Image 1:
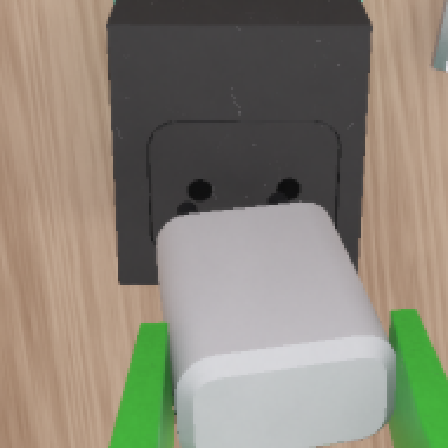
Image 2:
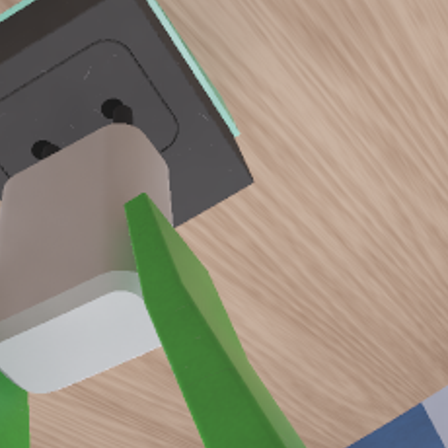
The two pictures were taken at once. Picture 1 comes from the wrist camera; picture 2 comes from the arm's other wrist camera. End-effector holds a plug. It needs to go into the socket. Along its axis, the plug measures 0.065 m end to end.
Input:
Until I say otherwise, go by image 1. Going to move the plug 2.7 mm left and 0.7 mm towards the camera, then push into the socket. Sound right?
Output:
No. That move goes the wrong way. Swing the plug's back end 7° left, pivoting on its tip. Shift the plug 2.7 mm right and 0.7 mm towards the camera. Then slide it straight in.

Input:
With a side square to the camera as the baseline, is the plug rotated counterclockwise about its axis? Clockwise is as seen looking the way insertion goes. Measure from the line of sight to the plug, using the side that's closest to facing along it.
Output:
No
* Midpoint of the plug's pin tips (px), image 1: (232, 205)
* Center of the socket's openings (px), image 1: (244, 189)
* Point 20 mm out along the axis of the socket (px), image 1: (246, 238)
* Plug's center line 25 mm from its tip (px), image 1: (250, 267)
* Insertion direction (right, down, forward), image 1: [-0.10, -0.36, 0.93]
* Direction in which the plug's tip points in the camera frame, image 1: [-0.23, -0.34, 0.91]
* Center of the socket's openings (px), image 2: (77, 129)
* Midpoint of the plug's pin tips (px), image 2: (87, 131)
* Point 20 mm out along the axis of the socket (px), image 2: (83, 174)
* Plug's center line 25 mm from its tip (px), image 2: (84, 199)
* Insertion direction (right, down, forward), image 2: [-0.10, -0.36, 0.93]
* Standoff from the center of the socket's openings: 5.1 mm
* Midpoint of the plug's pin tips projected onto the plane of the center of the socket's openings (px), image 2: (85, 121)
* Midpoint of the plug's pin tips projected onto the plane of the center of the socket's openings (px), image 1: (232, 193)

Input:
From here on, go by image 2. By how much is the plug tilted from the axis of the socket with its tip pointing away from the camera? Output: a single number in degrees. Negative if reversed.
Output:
-4

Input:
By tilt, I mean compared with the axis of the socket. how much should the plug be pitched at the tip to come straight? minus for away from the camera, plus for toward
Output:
-4°
